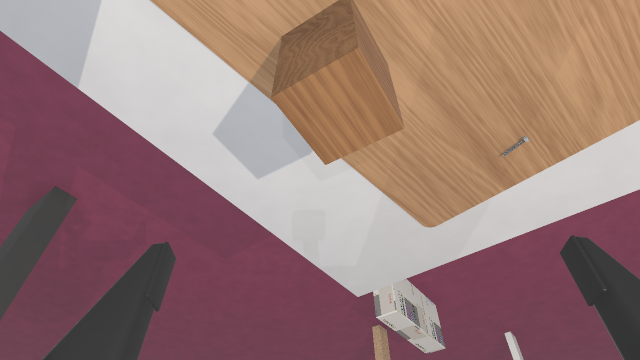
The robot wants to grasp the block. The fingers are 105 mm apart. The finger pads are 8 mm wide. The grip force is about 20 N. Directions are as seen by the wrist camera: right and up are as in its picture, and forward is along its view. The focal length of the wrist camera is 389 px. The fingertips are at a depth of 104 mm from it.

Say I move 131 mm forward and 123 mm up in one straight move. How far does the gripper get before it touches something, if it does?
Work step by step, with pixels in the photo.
Path of the gripper's tip: (366, 247) to (341, 6)
Height above the table: 229 mm to 50 mm
Nothing is in the way.
Answer: All the way

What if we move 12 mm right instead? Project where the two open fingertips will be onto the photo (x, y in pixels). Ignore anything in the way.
(218, 250) and (611, 244)

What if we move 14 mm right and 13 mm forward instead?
(234, 241) and (584, 236)

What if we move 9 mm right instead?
(204, 250) and (597, 243)

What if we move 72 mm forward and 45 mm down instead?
(232, 320) and (463, 317)

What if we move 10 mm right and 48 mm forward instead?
(244, 228) and (513, 223)
